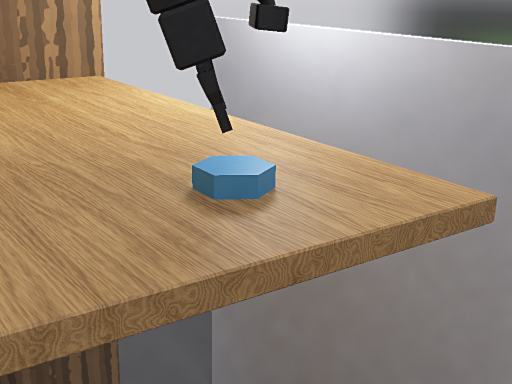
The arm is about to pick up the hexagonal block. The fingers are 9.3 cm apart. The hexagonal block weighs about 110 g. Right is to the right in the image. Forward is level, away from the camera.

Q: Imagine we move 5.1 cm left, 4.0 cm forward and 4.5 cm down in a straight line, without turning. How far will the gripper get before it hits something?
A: All the way
